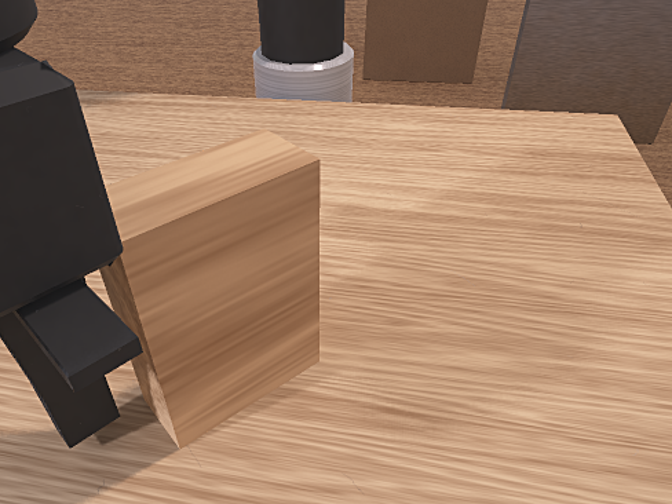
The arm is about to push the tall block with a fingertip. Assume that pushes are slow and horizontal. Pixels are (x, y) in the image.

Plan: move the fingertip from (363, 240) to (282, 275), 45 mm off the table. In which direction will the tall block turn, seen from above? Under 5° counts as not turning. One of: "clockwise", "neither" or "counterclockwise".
neither
